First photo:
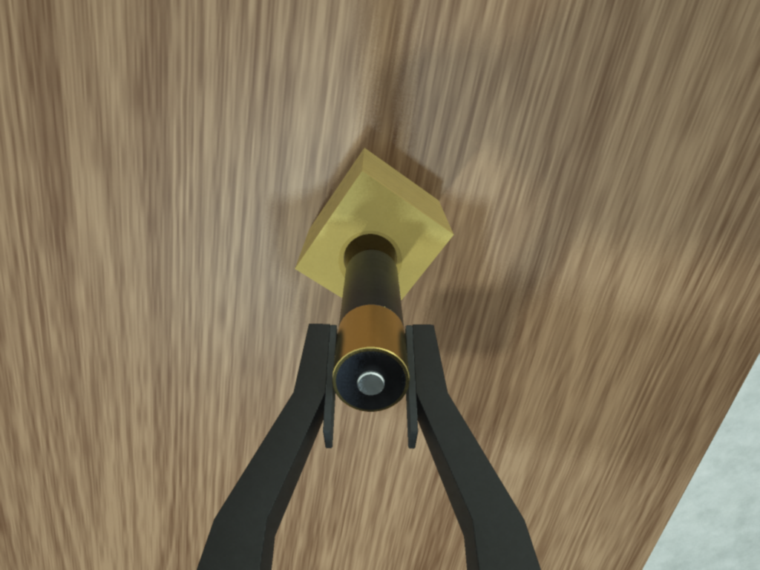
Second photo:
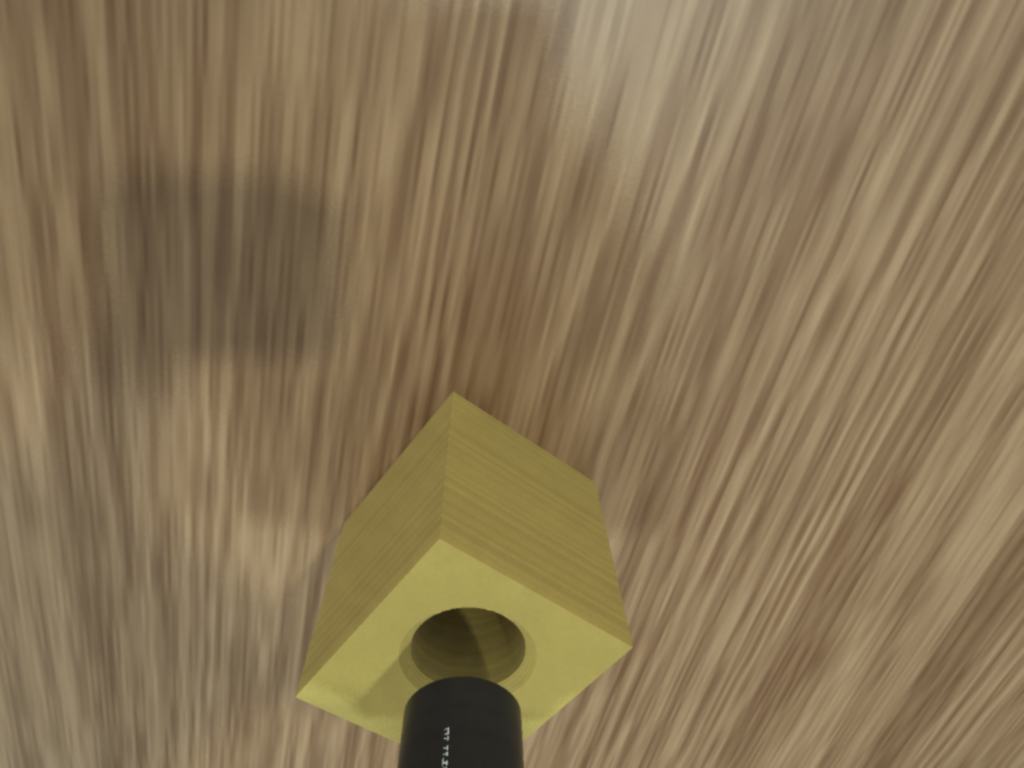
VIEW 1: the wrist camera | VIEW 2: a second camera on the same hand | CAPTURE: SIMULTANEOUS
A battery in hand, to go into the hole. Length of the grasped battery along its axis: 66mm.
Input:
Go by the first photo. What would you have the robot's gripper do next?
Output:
It's lined up and straight, so guide it straight in.
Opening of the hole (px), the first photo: [370, 261]
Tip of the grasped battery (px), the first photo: [371, 274]
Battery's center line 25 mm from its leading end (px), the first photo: [371, 305]
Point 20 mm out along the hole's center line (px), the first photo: [370, 283]
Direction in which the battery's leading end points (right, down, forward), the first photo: [-0.01, -0.41, 0.91]
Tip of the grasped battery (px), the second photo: [462, 714]
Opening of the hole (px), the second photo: [468, 658]
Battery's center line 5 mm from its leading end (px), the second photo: [461, 744]
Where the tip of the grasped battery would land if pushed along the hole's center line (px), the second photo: [464, 656]
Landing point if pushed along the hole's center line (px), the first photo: [371, 262]
